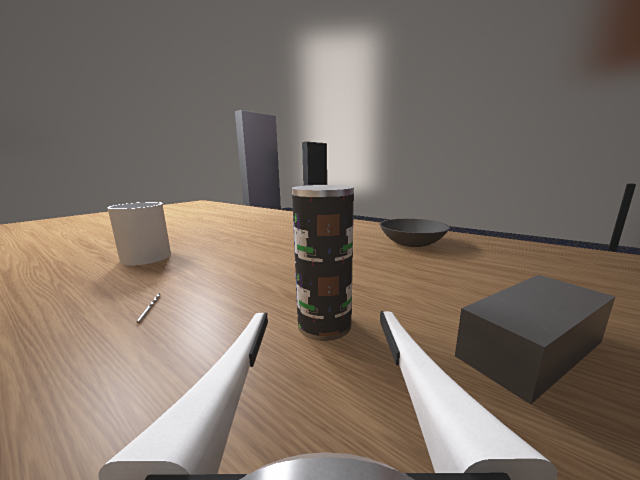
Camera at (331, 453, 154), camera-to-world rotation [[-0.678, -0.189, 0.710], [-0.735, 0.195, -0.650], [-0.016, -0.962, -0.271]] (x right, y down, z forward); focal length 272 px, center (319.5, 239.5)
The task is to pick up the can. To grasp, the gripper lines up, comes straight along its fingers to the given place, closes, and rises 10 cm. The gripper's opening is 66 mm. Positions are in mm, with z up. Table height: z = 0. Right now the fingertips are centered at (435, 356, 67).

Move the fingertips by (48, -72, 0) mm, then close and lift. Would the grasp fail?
Yes.

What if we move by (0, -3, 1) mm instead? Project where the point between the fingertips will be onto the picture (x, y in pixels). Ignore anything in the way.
(327, 312)

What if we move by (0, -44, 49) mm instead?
(372, 224)
